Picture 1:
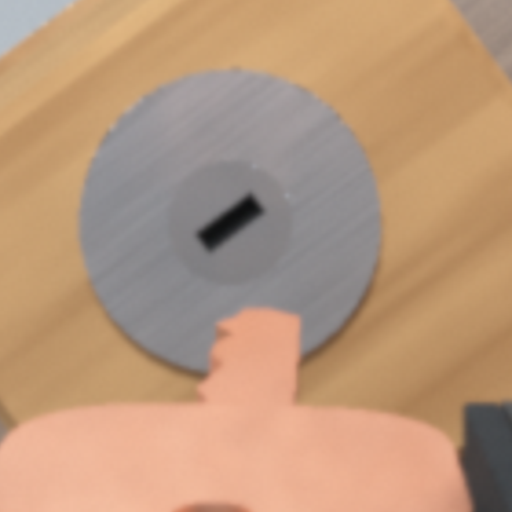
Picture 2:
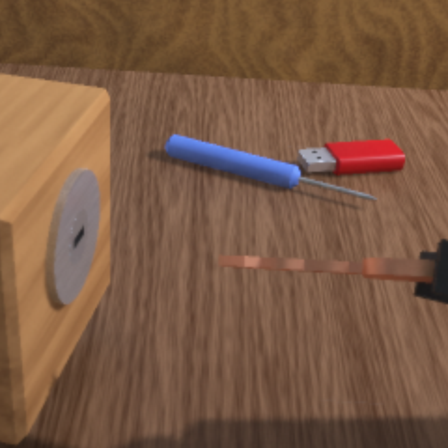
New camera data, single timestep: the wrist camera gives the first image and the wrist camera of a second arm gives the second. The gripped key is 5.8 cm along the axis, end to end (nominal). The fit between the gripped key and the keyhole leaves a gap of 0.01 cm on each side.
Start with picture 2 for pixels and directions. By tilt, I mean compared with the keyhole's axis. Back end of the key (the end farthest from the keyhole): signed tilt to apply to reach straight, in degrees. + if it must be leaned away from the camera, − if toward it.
4°
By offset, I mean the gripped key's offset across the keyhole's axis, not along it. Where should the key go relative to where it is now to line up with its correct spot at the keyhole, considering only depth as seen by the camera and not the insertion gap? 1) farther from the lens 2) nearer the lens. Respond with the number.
2
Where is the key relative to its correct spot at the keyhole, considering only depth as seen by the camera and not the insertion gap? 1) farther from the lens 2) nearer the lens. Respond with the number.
1
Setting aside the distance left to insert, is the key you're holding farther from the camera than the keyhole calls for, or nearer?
Farther
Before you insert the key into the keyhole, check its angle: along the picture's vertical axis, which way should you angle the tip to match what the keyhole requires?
Up
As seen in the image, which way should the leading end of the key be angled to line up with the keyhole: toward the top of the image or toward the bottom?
top
